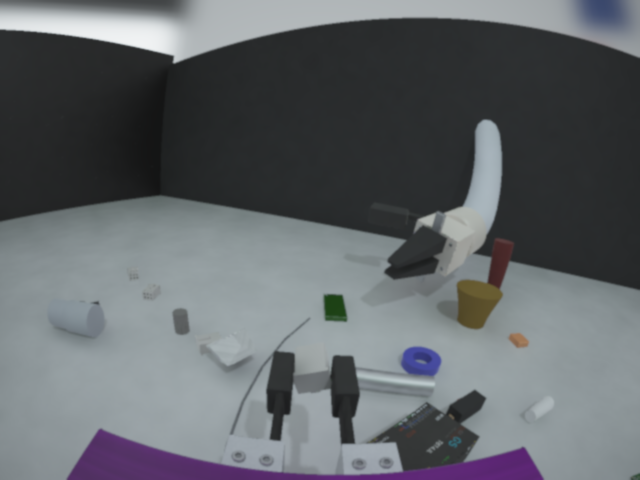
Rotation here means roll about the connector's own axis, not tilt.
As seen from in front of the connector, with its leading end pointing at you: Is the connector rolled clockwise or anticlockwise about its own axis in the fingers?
Clockwise
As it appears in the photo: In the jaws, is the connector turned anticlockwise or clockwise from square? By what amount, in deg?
16.9° anticlockwise
